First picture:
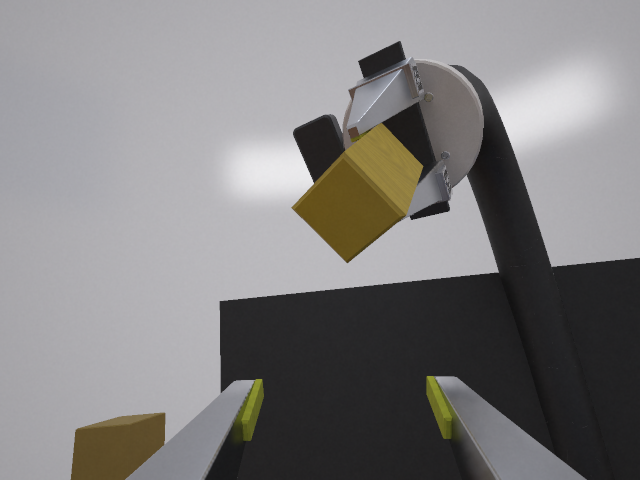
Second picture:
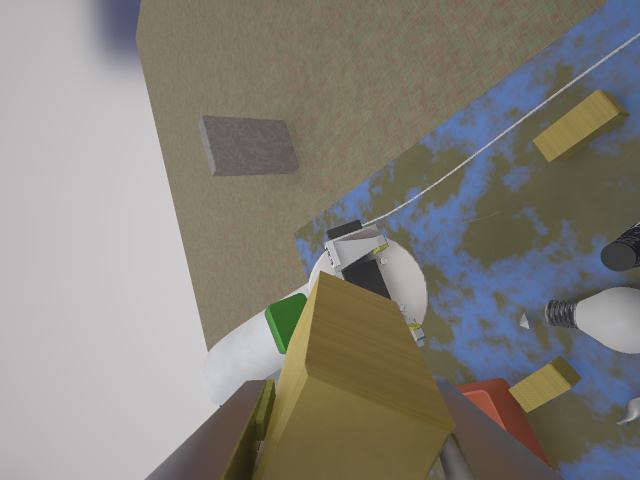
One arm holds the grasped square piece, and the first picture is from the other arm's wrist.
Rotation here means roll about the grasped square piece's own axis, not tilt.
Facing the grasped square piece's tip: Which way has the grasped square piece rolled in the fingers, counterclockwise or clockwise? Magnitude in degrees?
25° counterclockwise
